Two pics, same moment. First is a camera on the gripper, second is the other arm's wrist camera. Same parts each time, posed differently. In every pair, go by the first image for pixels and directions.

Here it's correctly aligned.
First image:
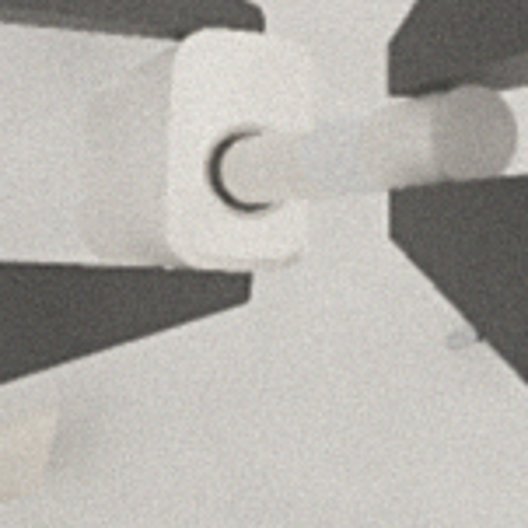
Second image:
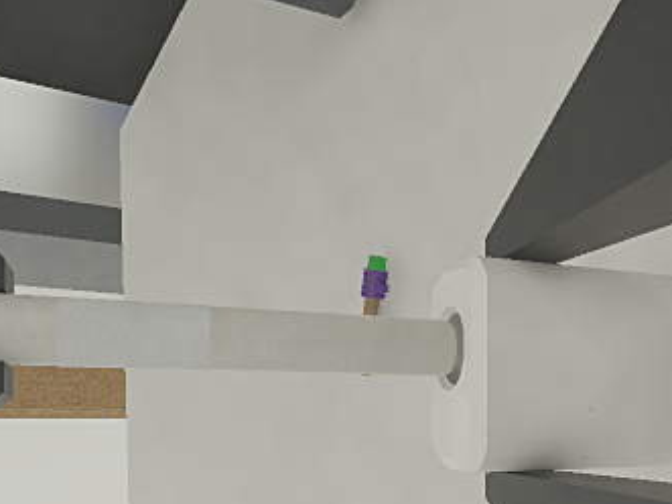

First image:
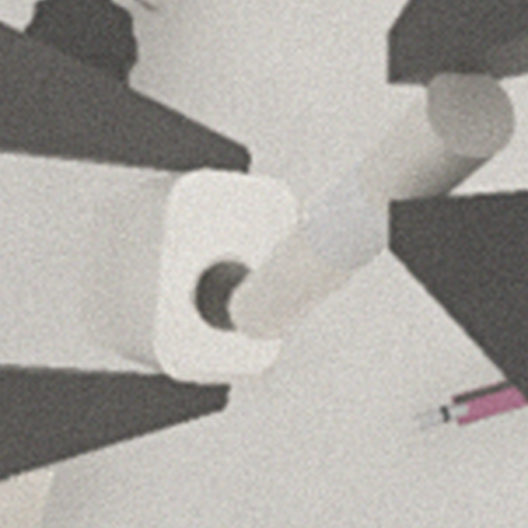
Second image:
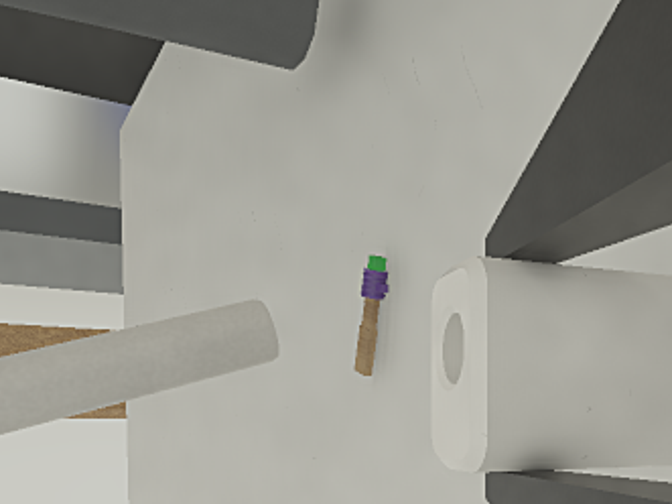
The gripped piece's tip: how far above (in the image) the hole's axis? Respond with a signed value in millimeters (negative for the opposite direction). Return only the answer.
-1.7

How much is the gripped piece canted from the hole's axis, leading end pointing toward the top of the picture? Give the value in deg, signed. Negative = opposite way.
-17
